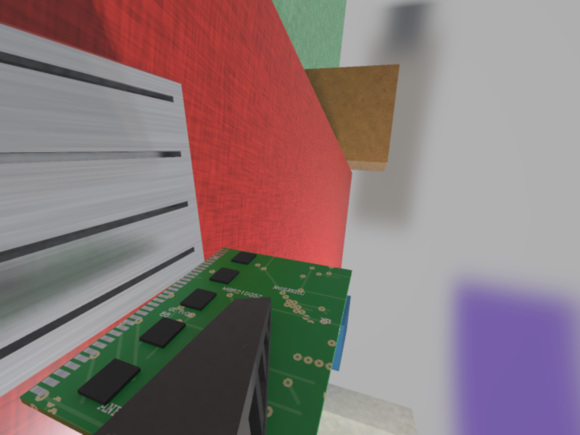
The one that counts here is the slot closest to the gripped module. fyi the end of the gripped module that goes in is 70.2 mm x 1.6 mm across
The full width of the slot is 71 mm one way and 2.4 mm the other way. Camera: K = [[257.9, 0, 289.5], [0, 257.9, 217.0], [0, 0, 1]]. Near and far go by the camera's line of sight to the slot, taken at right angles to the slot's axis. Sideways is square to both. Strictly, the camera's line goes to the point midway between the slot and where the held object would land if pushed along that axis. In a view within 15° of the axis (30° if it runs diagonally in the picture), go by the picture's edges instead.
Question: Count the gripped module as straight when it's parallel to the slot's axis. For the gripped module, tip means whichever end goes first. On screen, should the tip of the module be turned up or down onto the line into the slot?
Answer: down
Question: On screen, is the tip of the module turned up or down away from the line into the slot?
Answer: up
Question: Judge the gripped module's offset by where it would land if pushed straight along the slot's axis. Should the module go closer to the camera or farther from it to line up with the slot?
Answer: Farther
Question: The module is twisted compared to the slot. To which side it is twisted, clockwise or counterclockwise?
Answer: Counterclockwise
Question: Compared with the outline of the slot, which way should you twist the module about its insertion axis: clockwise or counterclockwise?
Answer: Twist it clockwise.
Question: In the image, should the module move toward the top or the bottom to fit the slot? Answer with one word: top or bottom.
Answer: top
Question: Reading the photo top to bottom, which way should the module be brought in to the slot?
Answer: Toward the top
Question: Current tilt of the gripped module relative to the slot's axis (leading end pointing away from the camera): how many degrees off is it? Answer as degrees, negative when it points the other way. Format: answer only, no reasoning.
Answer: -2
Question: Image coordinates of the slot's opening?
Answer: (126, 285)
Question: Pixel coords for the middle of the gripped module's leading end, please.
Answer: (161, 294)
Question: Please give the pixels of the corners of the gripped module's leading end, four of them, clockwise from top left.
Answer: (27, 389), (221, 248), (221, 252), (30, 395)
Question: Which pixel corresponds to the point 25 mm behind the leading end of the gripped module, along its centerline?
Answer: (231, 313)
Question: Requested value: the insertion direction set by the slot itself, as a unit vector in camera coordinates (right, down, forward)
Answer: [-0.95, -0.04, 0.31]
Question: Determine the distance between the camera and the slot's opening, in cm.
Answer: 10.7 cm
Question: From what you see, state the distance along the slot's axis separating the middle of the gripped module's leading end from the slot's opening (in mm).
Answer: 16.9
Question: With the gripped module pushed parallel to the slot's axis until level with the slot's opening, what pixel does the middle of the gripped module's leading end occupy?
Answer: (121, 288)
